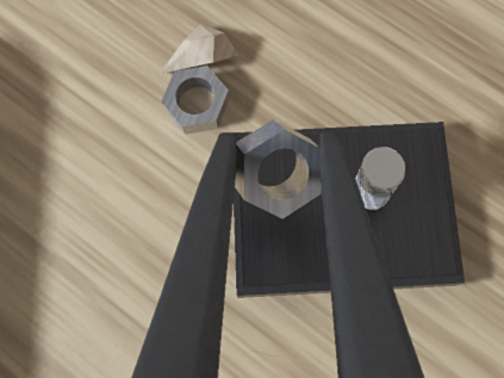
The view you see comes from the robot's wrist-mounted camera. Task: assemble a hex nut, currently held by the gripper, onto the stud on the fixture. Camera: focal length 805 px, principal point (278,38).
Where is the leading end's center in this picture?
(272,161)

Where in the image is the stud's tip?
(384,167)

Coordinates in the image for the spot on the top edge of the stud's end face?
(383,146)

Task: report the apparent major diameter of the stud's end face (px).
43 px

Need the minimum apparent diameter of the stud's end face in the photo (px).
41 px

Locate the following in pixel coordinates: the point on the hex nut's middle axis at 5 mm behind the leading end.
(278,169)

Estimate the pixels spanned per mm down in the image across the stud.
4.4

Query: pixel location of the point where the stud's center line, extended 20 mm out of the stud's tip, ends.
(396,145)

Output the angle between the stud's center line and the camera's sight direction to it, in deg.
14°

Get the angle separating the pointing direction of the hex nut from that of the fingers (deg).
20°

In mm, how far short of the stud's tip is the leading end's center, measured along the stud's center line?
Unclear when looking along the axis: about 9 to 28 mm. A look from the side would settle it.

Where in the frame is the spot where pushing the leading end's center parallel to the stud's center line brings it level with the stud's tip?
(272,176)

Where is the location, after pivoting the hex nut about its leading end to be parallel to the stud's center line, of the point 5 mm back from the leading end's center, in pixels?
(271,156)

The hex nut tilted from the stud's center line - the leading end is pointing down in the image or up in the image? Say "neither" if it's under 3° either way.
Up

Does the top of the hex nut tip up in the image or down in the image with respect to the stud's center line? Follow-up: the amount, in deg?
Down, 29°

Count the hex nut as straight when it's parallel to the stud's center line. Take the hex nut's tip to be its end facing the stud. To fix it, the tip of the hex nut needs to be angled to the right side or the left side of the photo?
It needs to be angled to the right side.

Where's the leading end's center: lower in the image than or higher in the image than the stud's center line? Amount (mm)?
Lower, 2 mm

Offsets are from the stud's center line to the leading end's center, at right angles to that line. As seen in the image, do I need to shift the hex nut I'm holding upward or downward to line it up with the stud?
upward
